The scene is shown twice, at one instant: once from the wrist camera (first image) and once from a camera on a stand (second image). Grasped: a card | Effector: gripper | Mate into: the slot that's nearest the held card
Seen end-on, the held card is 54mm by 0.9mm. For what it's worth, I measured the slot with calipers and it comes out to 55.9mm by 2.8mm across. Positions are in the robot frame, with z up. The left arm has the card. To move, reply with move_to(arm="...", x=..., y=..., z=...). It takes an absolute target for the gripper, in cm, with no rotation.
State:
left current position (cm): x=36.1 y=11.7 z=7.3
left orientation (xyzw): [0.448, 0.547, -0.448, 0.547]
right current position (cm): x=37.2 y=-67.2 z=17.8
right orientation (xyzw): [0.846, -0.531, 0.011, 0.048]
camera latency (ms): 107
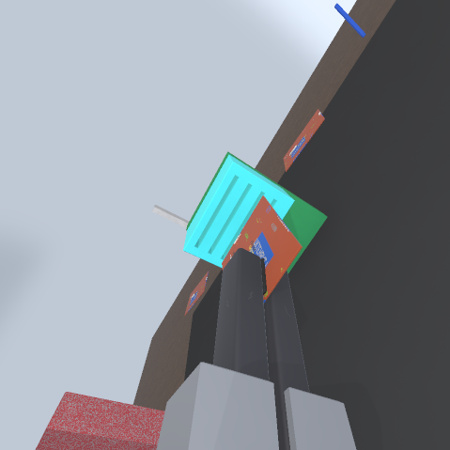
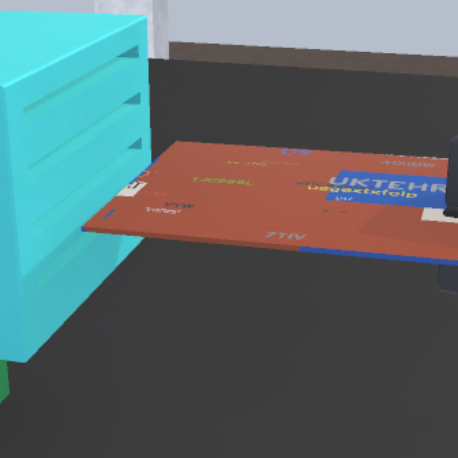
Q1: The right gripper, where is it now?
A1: x=37.2 y=-67.2 z=17.8
